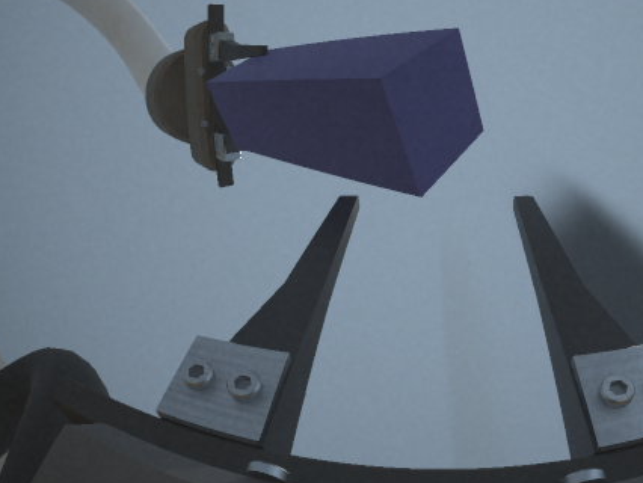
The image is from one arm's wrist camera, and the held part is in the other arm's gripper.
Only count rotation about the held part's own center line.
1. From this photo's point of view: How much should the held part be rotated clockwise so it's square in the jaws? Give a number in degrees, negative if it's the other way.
+23
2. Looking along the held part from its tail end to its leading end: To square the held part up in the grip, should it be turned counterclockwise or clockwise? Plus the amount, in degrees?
Counterclockwise, 23°
